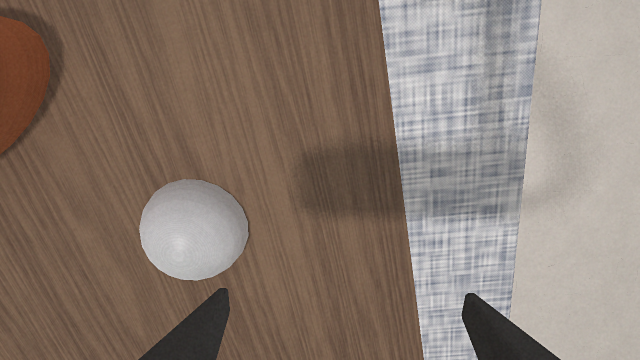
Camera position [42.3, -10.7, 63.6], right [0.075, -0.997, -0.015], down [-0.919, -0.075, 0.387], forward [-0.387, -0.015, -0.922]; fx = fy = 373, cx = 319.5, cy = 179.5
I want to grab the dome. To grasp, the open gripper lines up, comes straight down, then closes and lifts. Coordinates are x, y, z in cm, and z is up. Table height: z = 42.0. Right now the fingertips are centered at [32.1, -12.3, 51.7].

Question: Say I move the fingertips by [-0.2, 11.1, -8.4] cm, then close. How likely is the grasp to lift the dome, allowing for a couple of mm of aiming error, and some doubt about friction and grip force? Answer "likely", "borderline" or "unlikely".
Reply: unlikely

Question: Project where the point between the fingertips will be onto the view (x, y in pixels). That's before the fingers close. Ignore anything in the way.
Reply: [156, 197]

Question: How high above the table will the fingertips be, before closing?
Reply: 1.4 cm

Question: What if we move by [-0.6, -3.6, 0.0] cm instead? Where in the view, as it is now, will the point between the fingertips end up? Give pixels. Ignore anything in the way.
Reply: [431, 320]

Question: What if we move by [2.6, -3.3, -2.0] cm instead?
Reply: [426, 225]

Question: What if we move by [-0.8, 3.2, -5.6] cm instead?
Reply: [280, 239]
